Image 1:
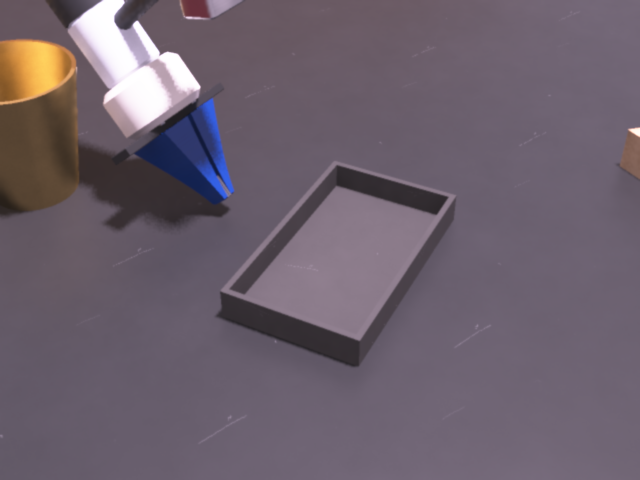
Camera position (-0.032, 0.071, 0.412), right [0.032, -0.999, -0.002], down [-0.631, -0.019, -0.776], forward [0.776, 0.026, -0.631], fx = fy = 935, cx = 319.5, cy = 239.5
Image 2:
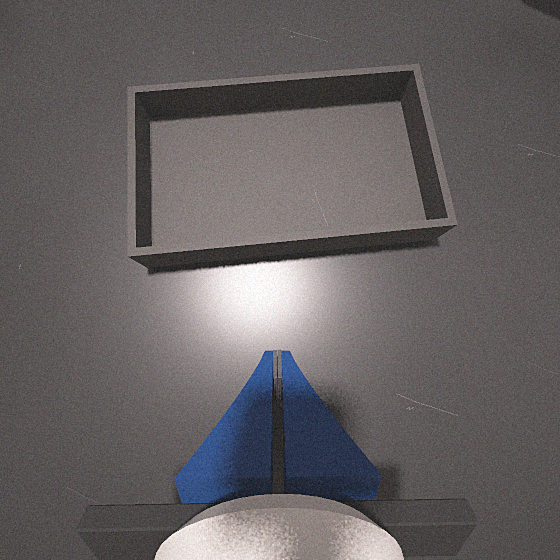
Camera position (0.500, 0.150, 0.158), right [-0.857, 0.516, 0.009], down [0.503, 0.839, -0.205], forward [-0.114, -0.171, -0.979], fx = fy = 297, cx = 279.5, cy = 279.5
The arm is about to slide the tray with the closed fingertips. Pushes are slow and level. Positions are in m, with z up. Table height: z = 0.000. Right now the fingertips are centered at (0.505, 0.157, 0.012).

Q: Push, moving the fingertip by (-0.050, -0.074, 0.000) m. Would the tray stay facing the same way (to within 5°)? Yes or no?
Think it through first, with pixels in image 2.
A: The push goes from (277, 360) to (286, 188).
In image 2, it goes mostly up.
The center of mass is at (284, 169). Projected to the push's height, it's at (284, 163).
The push's line passes through the center of mass.
Pushing up, through the center of mass, slides it with almost no turn.
Answer: Yes
